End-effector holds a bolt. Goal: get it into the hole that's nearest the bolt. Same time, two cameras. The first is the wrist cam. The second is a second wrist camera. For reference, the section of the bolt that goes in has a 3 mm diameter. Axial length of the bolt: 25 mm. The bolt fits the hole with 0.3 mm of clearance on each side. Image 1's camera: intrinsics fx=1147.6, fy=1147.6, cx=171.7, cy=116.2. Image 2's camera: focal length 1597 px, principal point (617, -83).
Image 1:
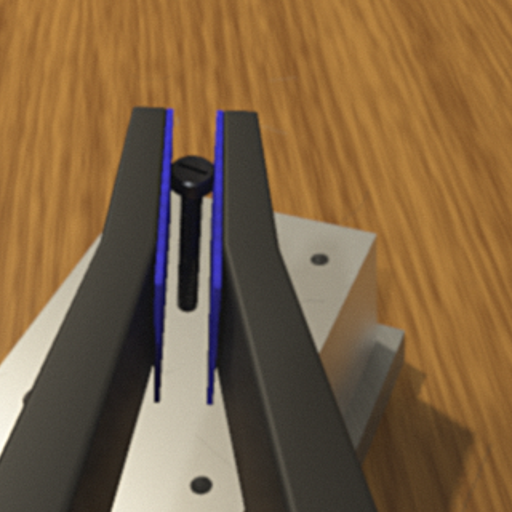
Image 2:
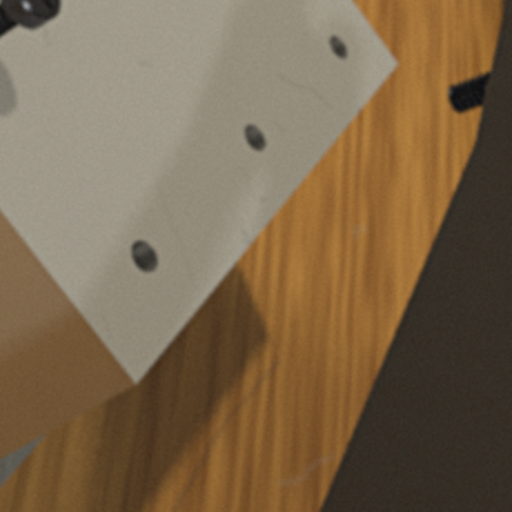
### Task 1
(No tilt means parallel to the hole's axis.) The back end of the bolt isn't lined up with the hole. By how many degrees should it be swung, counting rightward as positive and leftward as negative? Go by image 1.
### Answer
-6°
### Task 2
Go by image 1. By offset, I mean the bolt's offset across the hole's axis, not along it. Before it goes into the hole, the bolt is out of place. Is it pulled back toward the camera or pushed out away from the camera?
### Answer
Pulled back
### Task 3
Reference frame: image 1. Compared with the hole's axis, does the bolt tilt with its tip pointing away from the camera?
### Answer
Yes
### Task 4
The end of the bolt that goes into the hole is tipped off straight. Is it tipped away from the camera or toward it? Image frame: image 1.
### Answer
away
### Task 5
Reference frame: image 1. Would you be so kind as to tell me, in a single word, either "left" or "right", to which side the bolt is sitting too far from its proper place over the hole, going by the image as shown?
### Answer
right
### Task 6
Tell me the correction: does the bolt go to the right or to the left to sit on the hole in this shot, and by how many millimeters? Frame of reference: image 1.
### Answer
To the left, 1.3 millimeters
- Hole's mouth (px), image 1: (201, 485)
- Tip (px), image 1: (187, 305)
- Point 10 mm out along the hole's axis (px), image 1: (195, 443)
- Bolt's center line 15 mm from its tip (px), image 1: (190, 228)
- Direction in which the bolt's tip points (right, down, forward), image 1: [-0.02, 0.77, 0.64]
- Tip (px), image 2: (454, 99)
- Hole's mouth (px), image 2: (144, 256)
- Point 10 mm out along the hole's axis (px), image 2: (214, 215)
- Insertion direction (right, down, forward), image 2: [-0.81, 0.49, 0.33]
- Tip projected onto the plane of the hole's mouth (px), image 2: (152, 275)
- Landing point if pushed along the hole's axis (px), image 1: (210, 492)
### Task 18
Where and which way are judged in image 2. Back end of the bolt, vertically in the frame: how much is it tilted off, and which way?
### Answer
9°, down
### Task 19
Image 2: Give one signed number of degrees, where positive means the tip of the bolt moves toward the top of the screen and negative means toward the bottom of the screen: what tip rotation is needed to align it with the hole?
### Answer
-9
